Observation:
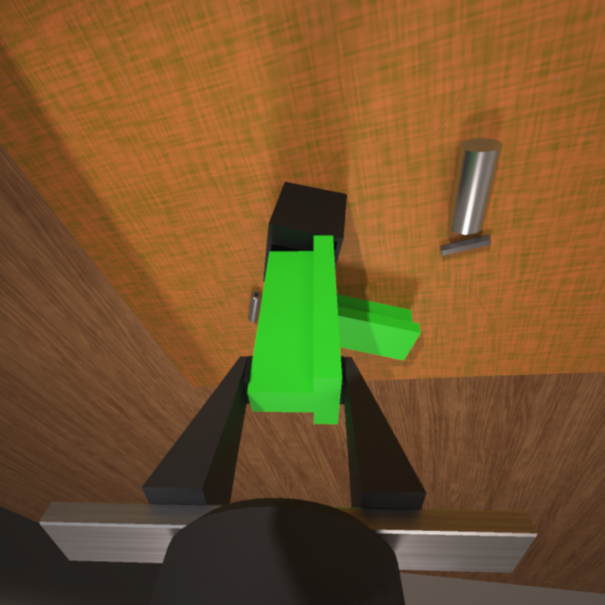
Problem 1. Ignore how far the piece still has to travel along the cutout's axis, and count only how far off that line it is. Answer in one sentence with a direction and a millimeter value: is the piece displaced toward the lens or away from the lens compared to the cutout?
It is displaced 4.5 mm toward the lens.

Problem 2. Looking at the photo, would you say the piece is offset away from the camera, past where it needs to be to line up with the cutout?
No

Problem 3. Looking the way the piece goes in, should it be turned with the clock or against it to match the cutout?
With it

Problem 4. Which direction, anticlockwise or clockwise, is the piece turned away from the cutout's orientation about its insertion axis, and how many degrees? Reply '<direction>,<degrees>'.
anticlockwise,10

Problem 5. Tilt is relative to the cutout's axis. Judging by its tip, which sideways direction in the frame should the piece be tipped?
Right

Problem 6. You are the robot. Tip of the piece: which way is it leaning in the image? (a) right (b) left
b
